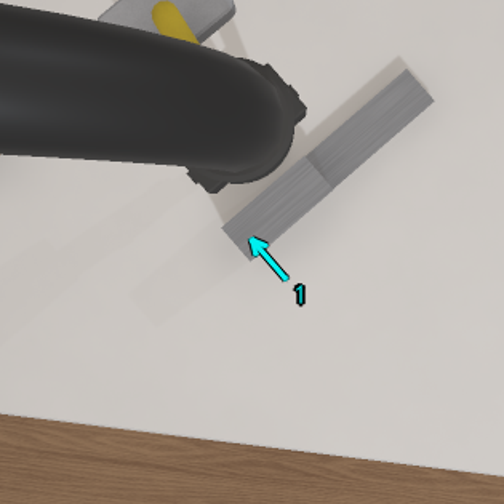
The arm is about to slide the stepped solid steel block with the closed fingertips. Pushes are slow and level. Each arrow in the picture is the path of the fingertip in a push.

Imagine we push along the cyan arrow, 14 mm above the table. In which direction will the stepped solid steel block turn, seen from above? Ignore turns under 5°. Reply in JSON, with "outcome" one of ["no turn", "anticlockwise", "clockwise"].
{"outcome": "clockwise"}
